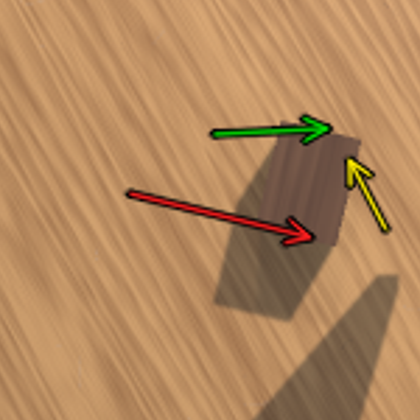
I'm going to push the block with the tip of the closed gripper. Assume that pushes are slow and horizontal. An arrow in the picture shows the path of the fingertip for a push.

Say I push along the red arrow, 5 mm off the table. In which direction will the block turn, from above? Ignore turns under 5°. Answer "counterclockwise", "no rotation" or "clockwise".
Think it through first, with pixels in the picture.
The push goes from (130, 193) to (309, 237).
In the picture, it goes mostly right.
The center of mass is at (309, 185).
The push's line passes below the center of mass.
Pushing right, below the center of mass, turns it counterclockwise.
Answer: counterclockwise
